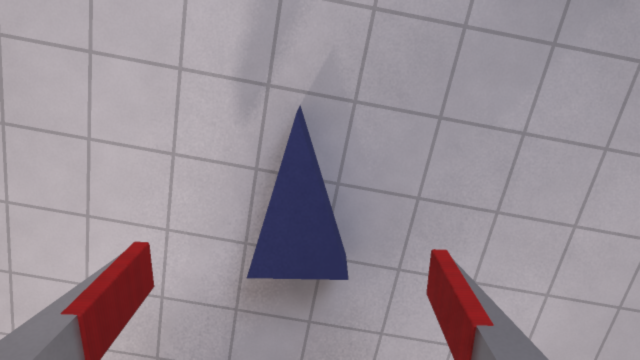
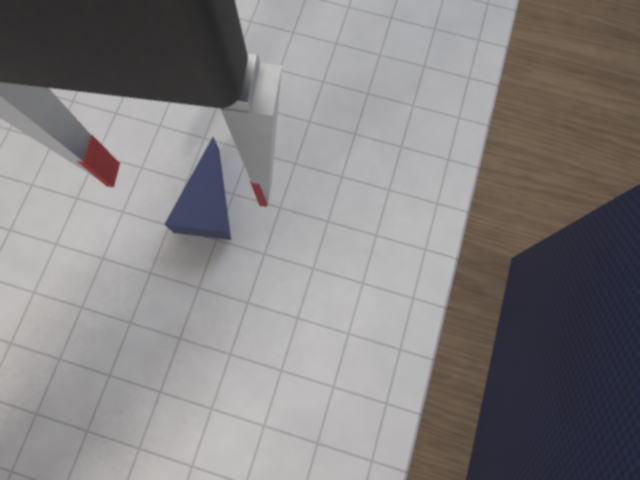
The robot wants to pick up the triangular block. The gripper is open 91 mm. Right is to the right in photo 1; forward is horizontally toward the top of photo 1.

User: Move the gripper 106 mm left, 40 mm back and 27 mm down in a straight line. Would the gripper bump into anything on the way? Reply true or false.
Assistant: false
